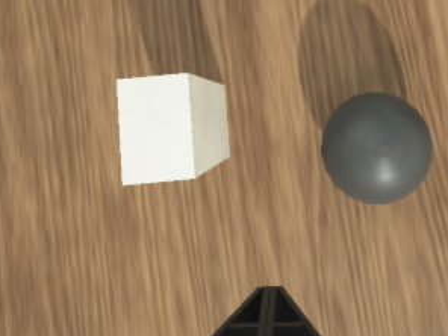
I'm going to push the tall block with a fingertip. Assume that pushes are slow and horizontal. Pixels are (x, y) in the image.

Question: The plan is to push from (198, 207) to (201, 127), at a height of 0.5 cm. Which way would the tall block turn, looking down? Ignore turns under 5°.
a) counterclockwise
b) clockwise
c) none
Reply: c
